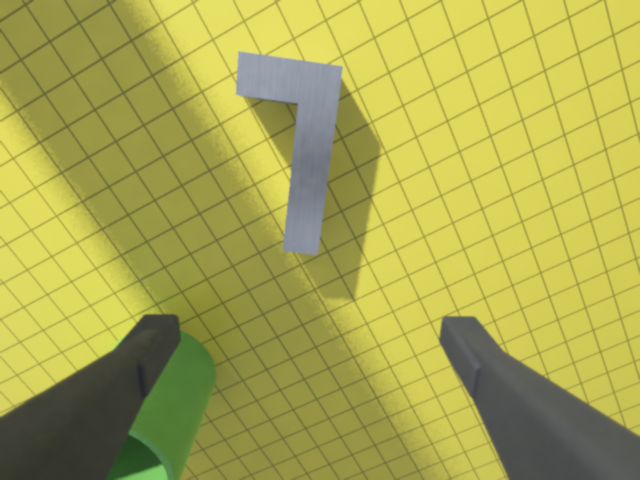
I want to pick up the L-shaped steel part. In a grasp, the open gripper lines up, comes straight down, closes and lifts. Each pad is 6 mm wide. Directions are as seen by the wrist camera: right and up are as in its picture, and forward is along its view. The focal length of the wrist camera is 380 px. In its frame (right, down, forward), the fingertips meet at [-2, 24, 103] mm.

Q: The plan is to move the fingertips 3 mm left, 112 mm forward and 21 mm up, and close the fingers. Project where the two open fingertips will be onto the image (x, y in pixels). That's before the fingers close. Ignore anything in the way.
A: [248, 245] and [372, 246]

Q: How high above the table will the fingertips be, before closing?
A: 26 mm

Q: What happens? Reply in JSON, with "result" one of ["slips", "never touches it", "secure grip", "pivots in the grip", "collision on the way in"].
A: {"result": "pivots in the grip"}

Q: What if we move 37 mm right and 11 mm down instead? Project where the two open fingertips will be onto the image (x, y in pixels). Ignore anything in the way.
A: [317, 370] and [574, 371]

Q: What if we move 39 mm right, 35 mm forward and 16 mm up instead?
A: [323, 262] and [515, 264]
